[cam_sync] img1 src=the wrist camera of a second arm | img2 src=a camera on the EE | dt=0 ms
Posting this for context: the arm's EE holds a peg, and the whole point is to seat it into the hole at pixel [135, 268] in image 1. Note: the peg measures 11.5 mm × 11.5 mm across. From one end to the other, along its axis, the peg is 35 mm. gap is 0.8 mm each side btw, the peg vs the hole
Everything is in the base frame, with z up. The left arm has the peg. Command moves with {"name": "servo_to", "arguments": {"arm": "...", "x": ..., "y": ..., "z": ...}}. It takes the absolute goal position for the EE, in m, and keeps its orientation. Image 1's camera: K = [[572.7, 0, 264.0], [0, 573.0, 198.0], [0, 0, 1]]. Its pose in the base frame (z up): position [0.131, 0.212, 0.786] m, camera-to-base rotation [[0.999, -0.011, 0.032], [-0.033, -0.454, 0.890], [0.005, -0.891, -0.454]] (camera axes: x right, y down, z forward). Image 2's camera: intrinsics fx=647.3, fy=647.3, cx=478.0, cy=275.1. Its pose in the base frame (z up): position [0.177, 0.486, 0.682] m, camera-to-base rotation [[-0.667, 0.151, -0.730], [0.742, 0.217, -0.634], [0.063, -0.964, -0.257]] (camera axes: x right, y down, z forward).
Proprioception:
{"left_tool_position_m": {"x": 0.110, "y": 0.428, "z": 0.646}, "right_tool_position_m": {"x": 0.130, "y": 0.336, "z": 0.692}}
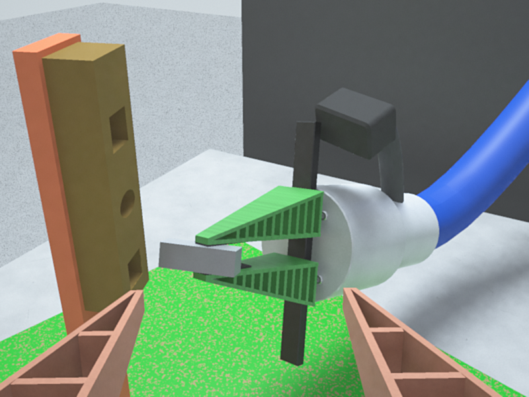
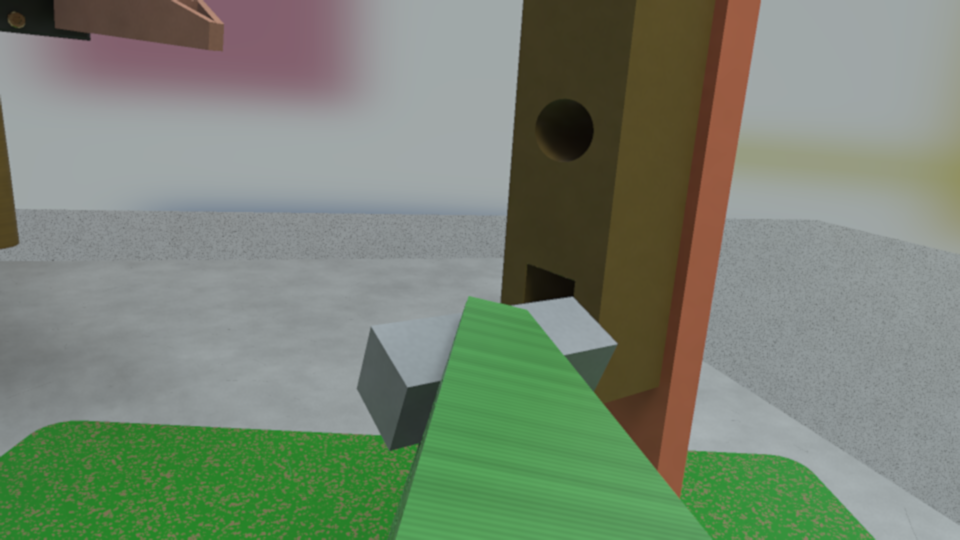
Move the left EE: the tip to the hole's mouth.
{"name": "servo_to", "arguments": {"arm": "left", "x": 0.100, "y": 0.413, "z": 0.647}}
